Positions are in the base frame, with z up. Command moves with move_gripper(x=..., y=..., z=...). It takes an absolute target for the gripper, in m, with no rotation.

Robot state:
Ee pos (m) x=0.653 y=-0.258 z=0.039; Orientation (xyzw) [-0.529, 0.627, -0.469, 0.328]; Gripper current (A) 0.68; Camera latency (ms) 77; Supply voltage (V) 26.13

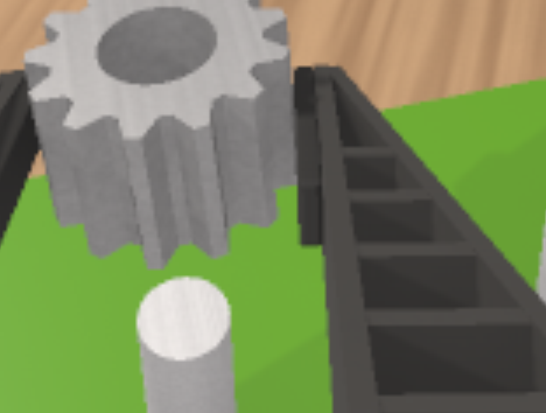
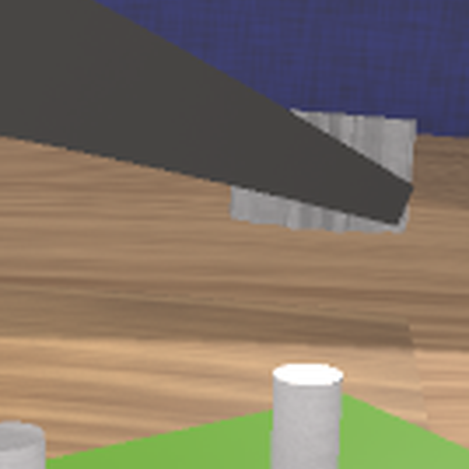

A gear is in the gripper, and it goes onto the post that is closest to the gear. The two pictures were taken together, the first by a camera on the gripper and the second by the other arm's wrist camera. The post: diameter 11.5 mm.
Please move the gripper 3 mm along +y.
move_gripper(x=0.653, y=-0.255, z=0.039)
